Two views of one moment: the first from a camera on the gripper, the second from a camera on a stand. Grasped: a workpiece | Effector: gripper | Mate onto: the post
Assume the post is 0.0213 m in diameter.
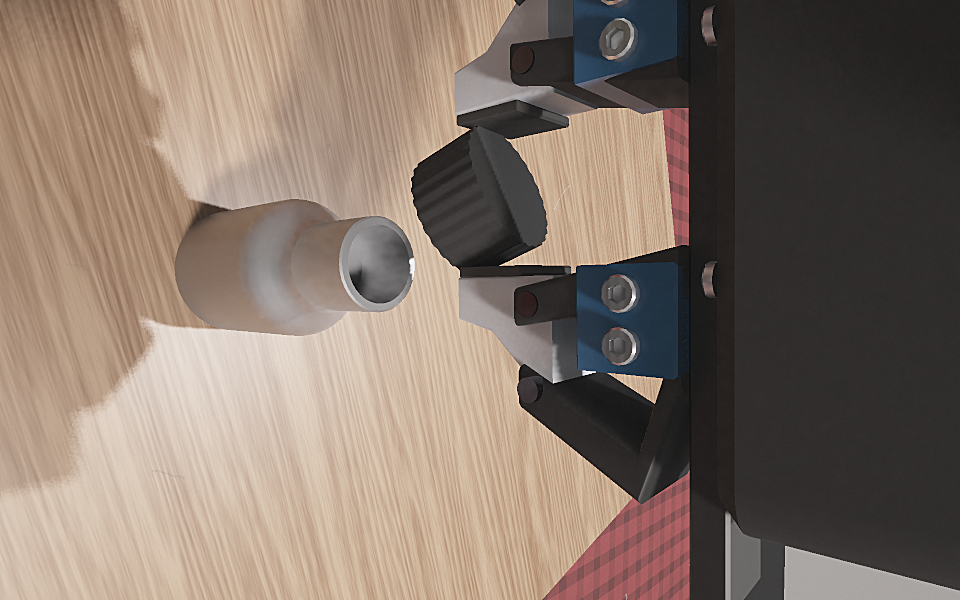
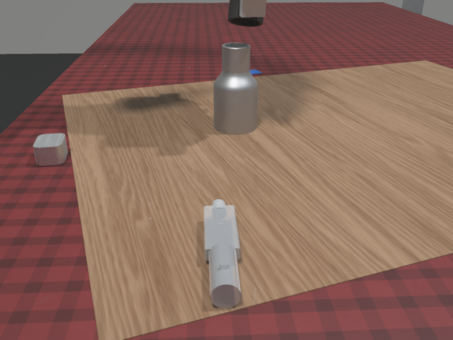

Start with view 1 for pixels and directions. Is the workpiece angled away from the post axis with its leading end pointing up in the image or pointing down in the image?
Down
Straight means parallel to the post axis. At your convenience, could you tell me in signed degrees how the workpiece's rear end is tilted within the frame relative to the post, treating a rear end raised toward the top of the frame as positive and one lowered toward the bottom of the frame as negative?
+20°
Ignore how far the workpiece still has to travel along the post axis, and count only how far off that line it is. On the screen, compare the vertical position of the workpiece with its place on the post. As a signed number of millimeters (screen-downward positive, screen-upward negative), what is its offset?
-8.7 mm
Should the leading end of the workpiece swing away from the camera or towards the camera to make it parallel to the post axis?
Away
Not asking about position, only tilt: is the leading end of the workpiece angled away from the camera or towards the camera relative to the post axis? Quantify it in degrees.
Towards, 11°
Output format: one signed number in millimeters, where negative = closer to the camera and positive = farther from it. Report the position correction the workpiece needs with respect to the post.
-9.1
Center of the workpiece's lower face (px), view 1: (454, 217)
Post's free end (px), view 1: (380, 264)
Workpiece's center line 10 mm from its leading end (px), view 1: (492, 196)
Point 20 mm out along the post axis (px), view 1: (445, 261)
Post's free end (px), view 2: (236, 45)
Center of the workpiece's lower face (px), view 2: (245, 22)
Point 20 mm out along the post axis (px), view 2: (236, 17)
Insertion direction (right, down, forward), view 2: [0.00, 0.89, 0.45]
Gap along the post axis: 15.1 mm
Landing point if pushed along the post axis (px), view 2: (244, 42)
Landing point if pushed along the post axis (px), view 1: (407, 222)
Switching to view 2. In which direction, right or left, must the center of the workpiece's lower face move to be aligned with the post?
Left
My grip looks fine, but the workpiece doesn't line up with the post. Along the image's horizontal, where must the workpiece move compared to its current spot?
To the left of it.
